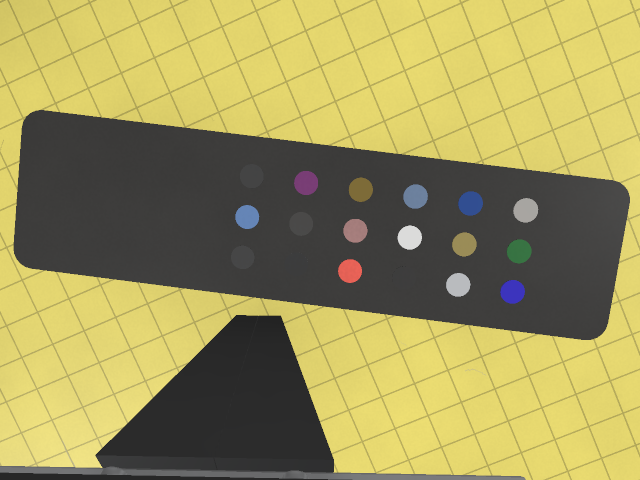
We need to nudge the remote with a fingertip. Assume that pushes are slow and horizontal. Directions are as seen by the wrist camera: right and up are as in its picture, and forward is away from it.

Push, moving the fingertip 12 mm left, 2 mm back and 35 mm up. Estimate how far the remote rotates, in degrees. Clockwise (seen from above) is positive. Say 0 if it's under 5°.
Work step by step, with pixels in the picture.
The push goes from (260, 325) to (224, 220).
In the picture, it goes mostly up.
The center of mass is at (315, 224).
The push's line passes left of the center of mass.
Pushing up, left of the center of mass, turns it clockwise.
Answer: 17
